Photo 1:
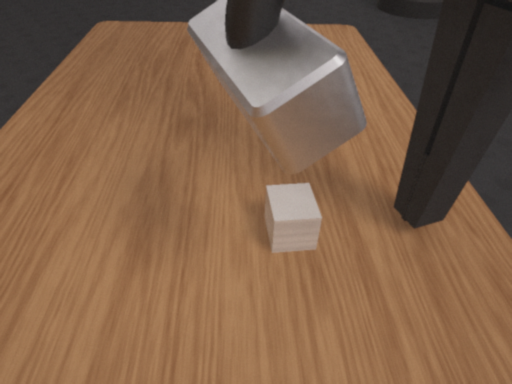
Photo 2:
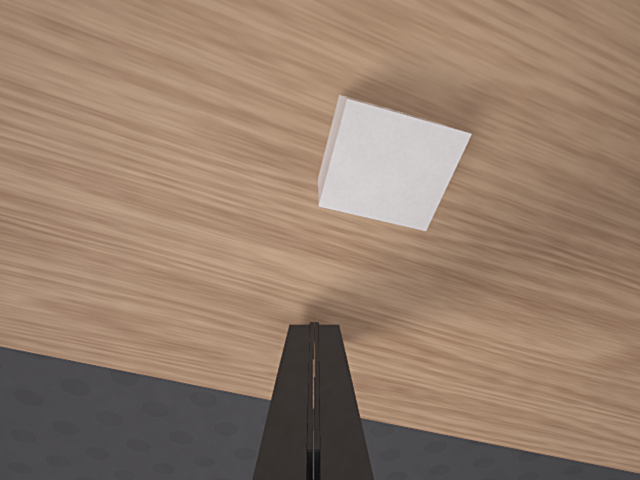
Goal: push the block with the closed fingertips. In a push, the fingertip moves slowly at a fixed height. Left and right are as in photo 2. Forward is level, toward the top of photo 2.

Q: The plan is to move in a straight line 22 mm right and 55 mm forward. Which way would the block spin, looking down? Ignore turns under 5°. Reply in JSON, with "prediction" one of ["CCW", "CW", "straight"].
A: {"prediction": "CCW"}
